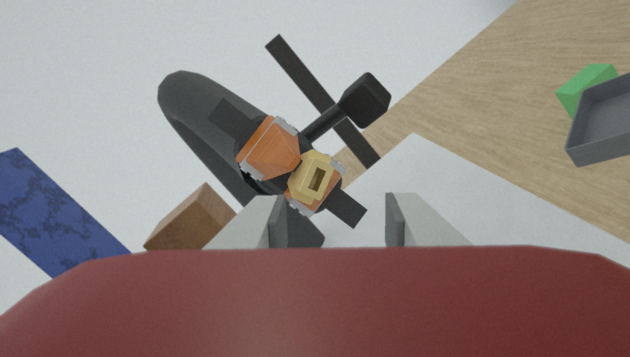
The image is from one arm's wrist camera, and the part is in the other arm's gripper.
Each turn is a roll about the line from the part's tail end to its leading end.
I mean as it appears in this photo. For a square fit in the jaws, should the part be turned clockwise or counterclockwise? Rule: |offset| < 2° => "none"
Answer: Clockwise
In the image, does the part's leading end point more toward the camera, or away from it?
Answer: Toward
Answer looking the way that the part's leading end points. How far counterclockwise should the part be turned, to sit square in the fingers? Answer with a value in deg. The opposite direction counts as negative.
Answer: 13
